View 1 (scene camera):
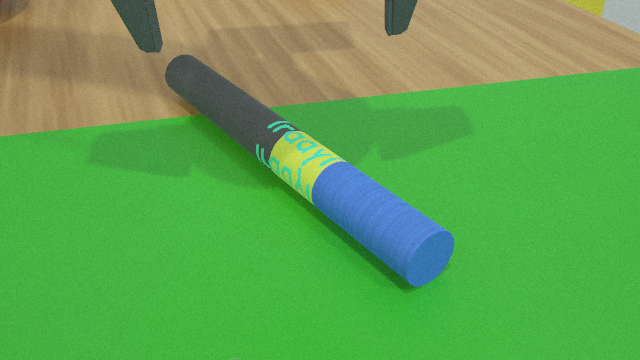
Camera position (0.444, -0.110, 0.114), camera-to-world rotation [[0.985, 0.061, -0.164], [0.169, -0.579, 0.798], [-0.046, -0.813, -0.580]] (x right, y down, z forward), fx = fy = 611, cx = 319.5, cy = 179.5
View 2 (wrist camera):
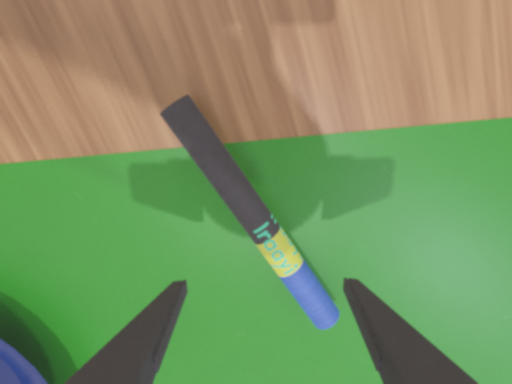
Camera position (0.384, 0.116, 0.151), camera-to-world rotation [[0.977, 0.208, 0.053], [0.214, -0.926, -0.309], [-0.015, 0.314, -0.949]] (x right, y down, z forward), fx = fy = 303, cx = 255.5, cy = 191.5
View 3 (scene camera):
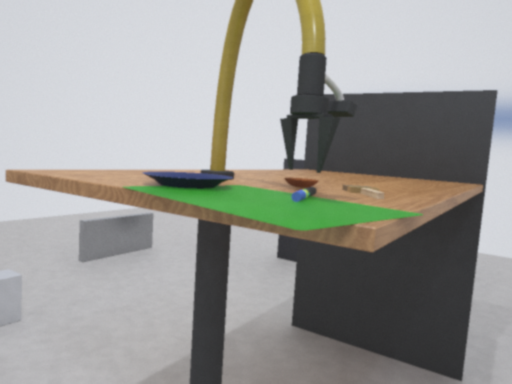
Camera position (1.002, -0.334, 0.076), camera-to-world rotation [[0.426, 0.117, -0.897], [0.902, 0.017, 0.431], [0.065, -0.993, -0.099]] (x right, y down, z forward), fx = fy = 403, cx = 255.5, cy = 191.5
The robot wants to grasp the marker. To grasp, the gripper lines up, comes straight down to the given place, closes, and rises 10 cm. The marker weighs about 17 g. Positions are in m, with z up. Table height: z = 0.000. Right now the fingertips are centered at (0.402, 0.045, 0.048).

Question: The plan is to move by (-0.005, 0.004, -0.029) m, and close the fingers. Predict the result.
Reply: The fingers miss it, and close on air.

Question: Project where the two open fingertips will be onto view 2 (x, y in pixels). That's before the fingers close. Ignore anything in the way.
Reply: (192, 240) and (320, 238)
